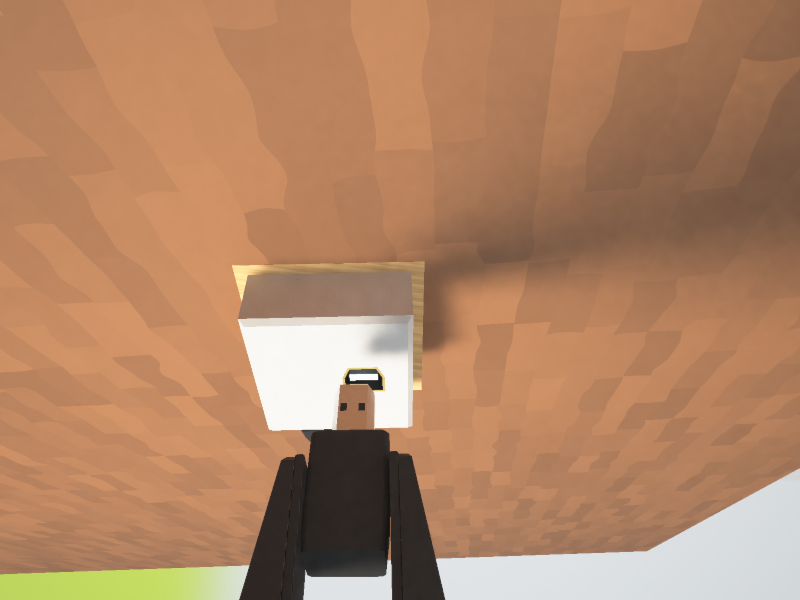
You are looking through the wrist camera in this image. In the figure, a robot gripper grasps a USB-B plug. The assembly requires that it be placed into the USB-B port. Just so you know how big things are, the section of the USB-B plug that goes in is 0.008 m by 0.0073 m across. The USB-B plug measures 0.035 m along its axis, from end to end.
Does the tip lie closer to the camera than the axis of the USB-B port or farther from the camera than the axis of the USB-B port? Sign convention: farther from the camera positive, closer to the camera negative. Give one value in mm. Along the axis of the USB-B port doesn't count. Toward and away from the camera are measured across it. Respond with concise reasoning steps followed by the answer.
Tip at x=355, y=394, USB-B port at x=363, y=379
Gap along the axis ≈ 11.1 mm
Pushed straight in, it lands at x=356, y=352
Its miss has a component of 26.8 px closer to the camera
Scale that way ≈ 2.85 px/mm
Offset = 26.8 / 2.85 = 9.4 mm
Answer: -9.4
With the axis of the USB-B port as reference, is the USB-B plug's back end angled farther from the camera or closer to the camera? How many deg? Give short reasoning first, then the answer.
Tip at x=355, y=394
30 mm back along its center line: x=346, y=537
If it were straight, that would be at x=349, y=537
The difference has a component of 0.6 px closer to the camera
At about 2.59 px/mm, that's 0.6 / 2.59 = 0.2 mm
Its back end leans asin(0.2 / 30) = 0° that way
Answer: 0°
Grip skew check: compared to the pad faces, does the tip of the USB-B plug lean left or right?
Right
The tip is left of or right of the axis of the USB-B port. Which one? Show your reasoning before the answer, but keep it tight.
Tip at x=355, y=394, USB-B port at x=363, y=379
Gap along the axis ≈ 11.1 mm
Pushed straight in, it lands at x=356, y=352
Its miss has a component of 7.8 px left
Scale that way ≈ 4.51 px/mm
Offset = 7.8 / 4.51 = 1.7 mm
Answer: Left
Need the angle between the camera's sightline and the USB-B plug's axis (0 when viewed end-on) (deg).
53
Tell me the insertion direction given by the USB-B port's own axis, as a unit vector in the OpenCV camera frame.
[-0.02, -0.71, 0.71]
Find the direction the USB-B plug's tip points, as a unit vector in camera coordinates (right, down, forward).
[0.00, -0.70, 0.72]
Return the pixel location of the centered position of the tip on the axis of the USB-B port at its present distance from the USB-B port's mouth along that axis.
x=362, y=421
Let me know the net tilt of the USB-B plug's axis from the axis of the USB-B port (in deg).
1
